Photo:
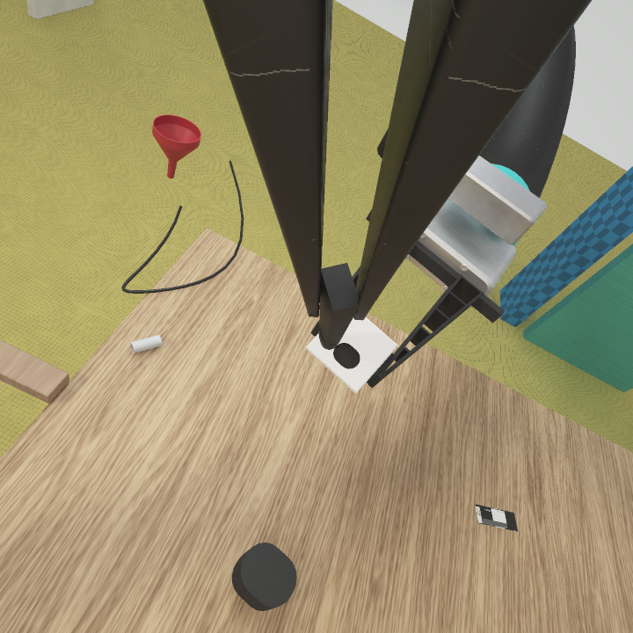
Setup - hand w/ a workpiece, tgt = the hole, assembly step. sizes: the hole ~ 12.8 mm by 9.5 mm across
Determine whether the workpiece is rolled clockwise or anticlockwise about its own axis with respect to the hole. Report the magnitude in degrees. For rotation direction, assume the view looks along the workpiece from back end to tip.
33° clockwise

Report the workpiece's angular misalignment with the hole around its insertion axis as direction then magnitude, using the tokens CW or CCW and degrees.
CW 33

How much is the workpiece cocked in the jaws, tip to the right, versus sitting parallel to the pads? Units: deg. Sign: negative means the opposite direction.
-2

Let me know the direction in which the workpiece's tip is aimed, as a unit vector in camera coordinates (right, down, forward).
[-0.04, 0.33, 0.94]

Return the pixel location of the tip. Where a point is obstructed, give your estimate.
[327, 339]

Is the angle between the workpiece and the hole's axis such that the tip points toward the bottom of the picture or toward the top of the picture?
Down

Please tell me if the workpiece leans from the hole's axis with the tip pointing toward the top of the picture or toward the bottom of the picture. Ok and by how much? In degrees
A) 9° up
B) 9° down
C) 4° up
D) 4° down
B

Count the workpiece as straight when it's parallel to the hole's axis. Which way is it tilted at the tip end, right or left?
left

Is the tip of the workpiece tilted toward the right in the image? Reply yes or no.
no

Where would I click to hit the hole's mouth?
[346, 355]

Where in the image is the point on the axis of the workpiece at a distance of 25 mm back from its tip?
[332, 321]

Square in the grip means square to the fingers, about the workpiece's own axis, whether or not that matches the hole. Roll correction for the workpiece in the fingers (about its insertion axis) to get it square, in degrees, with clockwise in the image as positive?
19°

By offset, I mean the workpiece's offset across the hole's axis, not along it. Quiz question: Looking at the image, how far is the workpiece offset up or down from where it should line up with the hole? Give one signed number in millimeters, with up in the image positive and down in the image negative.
+7 mm

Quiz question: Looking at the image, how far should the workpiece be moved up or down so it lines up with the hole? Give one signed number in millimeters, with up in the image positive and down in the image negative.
-7 mm

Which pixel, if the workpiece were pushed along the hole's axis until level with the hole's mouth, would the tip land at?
[328, 341]

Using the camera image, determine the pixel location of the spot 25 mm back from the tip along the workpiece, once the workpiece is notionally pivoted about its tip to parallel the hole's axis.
[326, 331]
